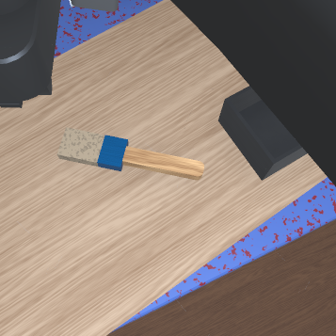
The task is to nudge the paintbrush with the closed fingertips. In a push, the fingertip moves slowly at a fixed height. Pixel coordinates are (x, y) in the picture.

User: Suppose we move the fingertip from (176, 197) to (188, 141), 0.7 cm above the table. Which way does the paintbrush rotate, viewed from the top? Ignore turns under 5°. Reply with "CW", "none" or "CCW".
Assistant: CCW

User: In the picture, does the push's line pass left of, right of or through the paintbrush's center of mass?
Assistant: Right of it

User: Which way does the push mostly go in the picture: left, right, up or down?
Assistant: up
